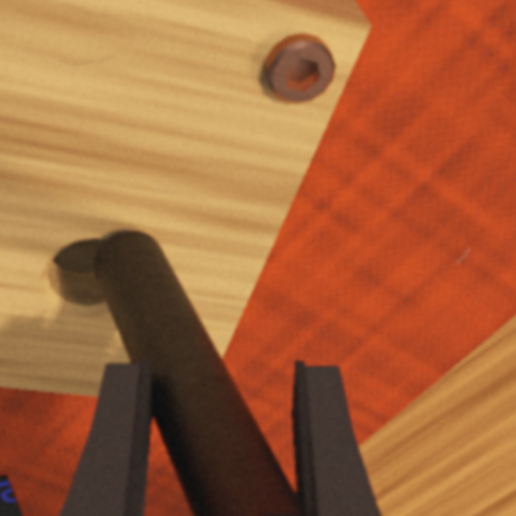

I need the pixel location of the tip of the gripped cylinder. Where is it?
(128, 262)
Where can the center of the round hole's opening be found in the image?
(91, 278)
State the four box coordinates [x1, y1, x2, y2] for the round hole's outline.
[48, 244, 133, 310]
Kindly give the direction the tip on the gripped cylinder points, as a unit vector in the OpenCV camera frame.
[-0.27, -0.49, 0.83]
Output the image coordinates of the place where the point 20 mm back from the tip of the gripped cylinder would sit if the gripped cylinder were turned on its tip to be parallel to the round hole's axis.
(155, 399)
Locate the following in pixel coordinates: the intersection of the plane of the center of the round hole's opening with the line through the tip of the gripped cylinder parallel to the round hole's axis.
(126, 249)
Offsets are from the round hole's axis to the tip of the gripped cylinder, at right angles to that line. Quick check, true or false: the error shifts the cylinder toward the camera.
True
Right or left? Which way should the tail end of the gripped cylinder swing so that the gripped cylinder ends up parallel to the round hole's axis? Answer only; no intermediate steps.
left
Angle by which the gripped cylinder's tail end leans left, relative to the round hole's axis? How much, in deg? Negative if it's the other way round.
-7
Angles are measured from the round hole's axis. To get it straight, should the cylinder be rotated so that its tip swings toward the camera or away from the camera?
Toward the camera
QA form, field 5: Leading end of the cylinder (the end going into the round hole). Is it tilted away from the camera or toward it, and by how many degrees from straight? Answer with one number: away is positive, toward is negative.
10°
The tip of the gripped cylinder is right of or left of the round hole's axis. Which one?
right
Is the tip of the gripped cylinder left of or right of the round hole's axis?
right
